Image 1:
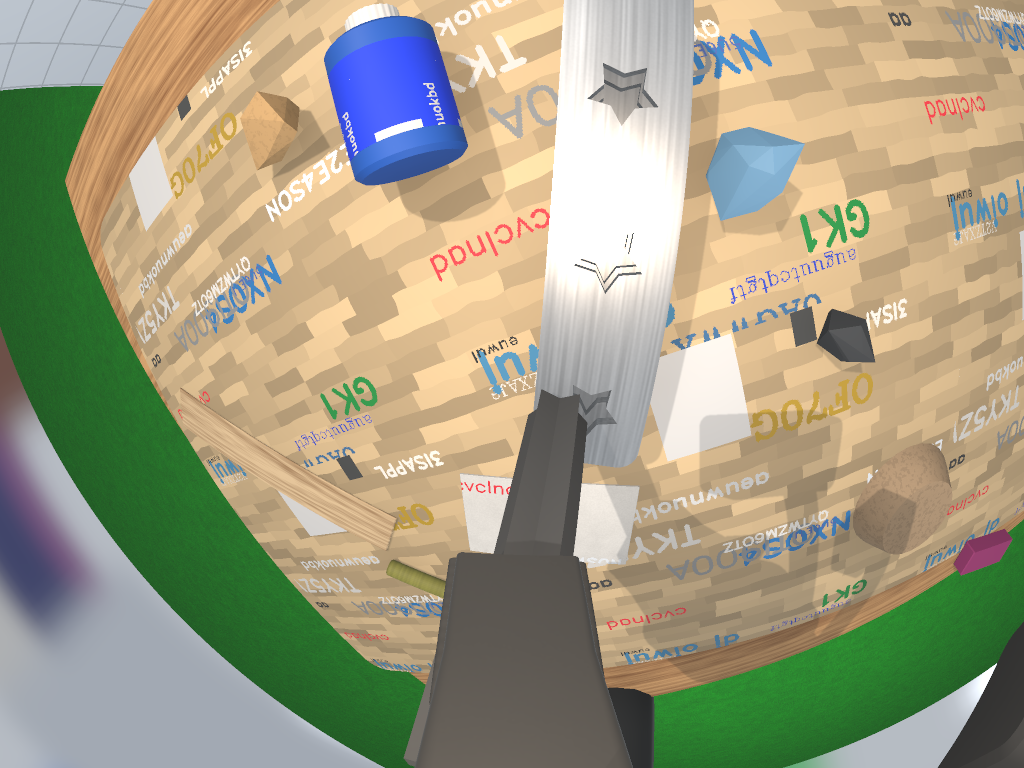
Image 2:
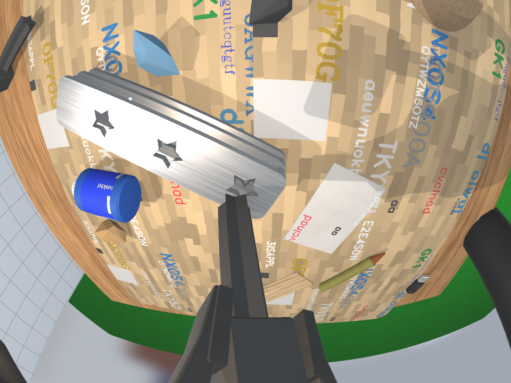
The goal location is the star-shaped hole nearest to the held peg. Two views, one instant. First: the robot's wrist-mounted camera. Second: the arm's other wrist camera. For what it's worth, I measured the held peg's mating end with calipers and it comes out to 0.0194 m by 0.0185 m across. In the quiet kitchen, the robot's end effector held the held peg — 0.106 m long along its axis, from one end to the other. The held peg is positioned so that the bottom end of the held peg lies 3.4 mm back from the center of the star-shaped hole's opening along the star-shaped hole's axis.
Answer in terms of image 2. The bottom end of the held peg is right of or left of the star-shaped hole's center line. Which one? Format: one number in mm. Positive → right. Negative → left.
-3.1

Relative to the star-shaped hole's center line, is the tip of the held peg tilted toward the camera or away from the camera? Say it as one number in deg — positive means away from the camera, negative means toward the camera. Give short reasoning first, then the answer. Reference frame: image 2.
If it were straight, the held peg would be seen about 39° from end-on
It's seen about 43° from end-on
Its back end leans 43 - 39 = 4° away from the camera, so its tip points toward the camera
=> -4

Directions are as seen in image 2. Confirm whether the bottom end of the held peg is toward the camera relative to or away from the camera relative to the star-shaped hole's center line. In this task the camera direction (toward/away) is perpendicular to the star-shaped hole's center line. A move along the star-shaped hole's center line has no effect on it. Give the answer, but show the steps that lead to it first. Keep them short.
Image 2: tip at (234, 202), star-shaped hole at (243, 188)
Image 1: tip at (558, 409), star-shaped hole at (588, 411)
Let g be the gap along the axis, d the offset away from image 2's camera, and s the offset to the right in image 2
s ≈ -3.1 mm
In image 2 it looks 9.4 mm out along the axis: 0.57 g + 0.82 d + 0.02 s = 9.4
In image 1 it looks -9.5 mm across the axis (right is positive): -0.99 d + 0.14 s = -9.5
Solving: g = 3.4 mm, d = 9.2 mm
=> Away

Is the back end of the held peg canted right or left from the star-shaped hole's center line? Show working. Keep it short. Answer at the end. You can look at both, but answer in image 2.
Tip at (234, 202)
50 mm back along its center line: (242, 277)
If it were straight, that would be at (216, 271)
The difference has a component of 26.7 px right
At about 2.23 px/mm, that's 26.7 / 2.23 = 12.0 mm
Its back end leans asin(12.0 / 50) = 14° that way, so its tip points left
=> Right
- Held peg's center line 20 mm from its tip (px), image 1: (551, 455)
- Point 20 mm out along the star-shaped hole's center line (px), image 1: (586, 443)
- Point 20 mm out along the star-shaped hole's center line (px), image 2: (238, 210)
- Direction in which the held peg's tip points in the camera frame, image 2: [-0.14, -0.65, 0.75]
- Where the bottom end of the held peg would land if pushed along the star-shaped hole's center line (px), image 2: (235, 199)
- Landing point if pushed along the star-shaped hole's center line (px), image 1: (559, 404)
